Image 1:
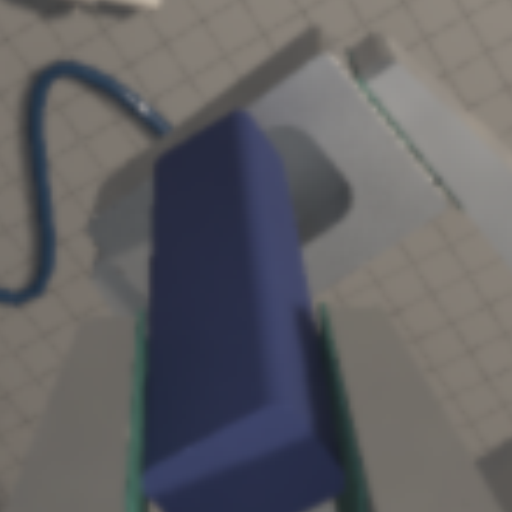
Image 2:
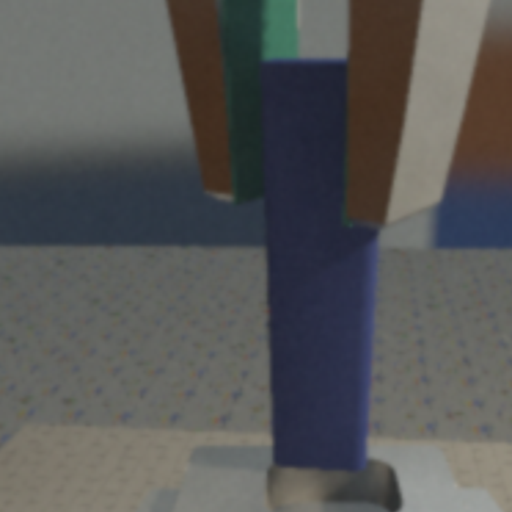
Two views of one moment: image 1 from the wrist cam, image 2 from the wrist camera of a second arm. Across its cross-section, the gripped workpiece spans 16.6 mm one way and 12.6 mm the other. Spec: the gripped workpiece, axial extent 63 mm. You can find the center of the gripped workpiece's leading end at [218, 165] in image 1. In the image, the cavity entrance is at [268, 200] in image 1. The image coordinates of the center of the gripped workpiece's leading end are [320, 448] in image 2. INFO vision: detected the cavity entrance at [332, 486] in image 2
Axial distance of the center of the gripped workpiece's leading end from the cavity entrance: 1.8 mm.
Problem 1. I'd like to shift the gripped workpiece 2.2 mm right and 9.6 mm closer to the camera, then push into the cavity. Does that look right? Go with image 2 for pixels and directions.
Not yet. Swing the gripped workpiece's rear end 6° farther from the camera, pivoting on its tip. Turn it 5° counterclockwise, as seen from its rear end. Then make that move, and push it straight in.

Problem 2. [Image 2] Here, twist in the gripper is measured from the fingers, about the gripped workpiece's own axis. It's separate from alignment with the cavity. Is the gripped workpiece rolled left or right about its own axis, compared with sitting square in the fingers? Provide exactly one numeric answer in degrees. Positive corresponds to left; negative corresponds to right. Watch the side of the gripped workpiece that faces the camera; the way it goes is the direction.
-31

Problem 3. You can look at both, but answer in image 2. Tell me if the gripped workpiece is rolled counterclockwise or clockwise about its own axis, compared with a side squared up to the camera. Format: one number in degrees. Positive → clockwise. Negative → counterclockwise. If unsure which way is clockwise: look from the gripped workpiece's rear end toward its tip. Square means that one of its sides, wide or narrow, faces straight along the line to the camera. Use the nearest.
3
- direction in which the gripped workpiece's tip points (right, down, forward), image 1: [0.00, -0.40, 0.92]
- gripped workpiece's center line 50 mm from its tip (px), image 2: [324, 163]
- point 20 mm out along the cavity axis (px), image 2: [334, 376]
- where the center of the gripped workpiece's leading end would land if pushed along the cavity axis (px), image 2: [320, 456]
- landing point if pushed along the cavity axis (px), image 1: [219, 160]

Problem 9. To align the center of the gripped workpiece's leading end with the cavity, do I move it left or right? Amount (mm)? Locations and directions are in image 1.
right, 7.4 mm

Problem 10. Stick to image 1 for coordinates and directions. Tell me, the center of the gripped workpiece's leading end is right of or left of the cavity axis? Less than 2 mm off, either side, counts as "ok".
left
